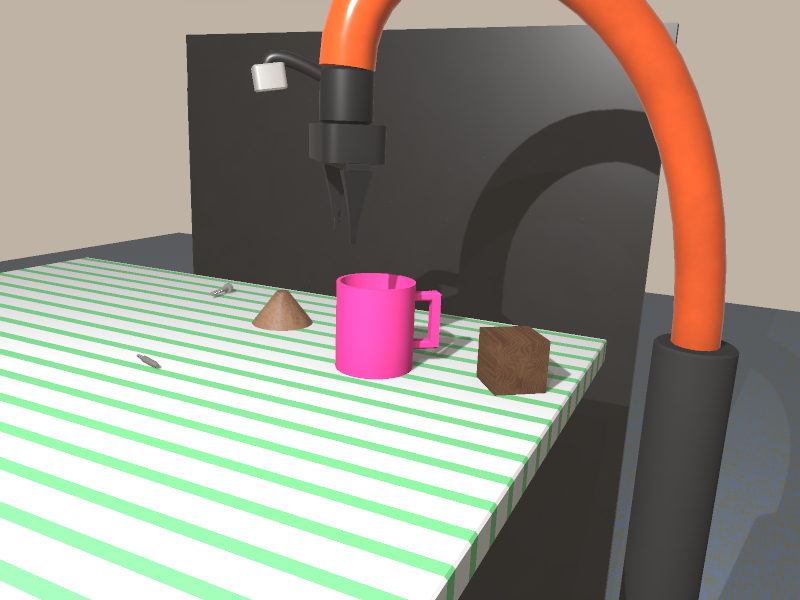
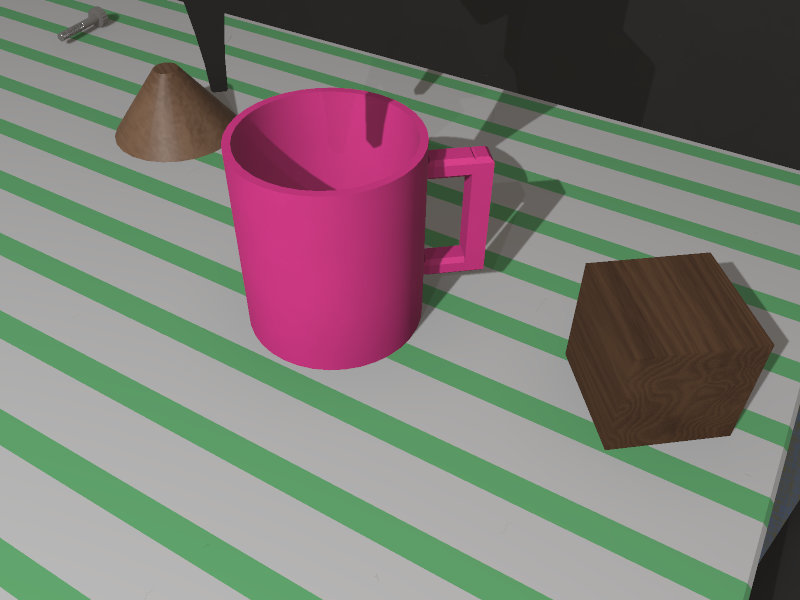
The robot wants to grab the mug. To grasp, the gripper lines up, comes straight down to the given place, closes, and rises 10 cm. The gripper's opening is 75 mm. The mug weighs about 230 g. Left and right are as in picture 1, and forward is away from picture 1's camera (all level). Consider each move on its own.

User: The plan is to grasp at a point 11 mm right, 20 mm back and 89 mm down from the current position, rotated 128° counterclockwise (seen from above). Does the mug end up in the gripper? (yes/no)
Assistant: yes

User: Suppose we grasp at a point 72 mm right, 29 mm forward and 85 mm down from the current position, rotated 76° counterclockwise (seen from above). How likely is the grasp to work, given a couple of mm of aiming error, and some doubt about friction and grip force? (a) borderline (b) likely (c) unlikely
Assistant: b

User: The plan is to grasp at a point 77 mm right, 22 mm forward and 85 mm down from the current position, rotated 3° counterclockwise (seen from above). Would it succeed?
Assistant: Yes.

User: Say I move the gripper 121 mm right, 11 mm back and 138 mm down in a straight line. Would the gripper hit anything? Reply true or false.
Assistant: true

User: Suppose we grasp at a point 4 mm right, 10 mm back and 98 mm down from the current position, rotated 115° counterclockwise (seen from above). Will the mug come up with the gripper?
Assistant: Yes

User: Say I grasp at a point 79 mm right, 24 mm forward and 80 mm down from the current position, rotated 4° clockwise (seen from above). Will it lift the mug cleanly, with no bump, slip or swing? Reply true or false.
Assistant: true

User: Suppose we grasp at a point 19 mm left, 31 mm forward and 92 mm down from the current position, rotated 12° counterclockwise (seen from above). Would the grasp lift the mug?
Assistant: No

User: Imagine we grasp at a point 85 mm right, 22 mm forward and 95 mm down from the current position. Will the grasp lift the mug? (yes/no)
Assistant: yes
